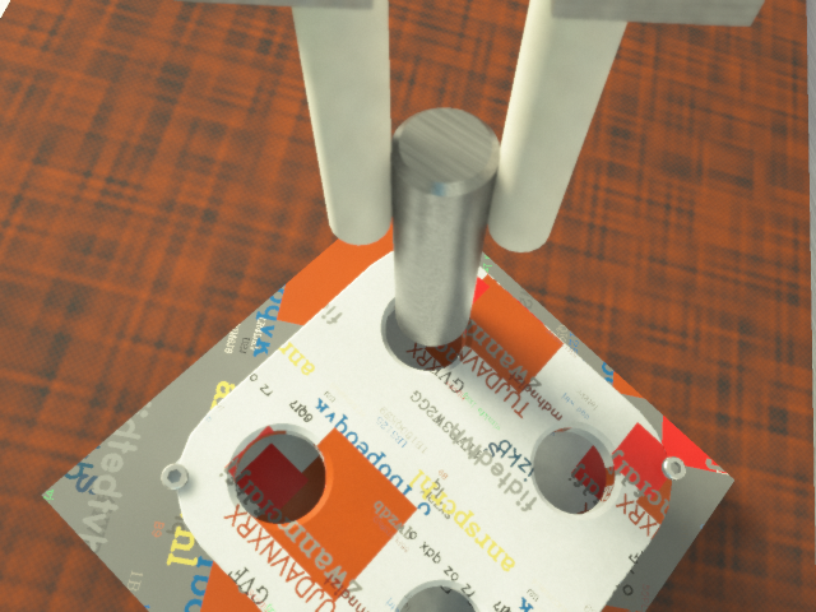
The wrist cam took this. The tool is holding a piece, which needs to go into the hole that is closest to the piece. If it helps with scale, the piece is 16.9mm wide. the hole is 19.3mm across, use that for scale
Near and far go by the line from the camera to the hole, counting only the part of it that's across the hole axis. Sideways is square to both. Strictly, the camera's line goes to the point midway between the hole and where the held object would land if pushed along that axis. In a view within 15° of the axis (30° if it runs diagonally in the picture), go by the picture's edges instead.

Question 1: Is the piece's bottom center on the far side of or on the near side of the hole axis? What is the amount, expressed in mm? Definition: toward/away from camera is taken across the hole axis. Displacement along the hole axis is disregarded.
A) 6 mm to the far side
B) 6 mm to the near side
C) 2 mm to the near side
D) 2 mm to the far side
D
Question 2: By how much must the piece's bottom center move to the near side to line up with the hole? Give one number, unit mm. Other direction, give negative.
2
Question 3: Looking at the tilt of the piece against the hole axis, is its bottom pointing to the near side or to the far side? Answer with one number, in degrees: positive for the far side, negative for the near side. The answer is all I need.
-0.6
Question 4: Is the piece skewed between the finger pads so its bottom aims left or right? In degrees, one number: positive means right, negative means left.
0.4
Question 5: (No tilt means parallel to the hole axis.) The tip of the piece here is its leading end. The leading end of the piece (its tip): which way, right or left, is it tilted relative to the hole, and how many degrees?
Right, 10.1°
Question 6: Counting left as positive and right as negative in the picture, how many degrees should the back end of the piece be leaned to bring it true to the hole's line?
-10.1°
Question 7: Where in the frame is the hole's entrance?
(427, 329)
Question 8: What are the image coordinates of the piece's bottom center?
(432, 314)
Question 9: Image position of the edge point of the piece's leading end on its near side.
(418, 339)
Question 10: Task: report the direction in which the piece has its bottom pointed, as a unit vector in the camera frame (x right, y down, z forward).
[-0.01, 0.43, 0.90]
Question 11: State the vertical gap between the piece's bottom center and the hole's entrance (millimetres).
4
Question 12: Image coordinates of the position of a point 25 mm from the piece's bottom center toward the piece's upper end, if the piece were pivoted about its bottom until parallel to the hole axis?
(456, 271)
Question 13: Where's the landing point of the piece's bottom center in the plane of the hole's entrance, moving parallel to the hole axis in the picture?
(429, 319)
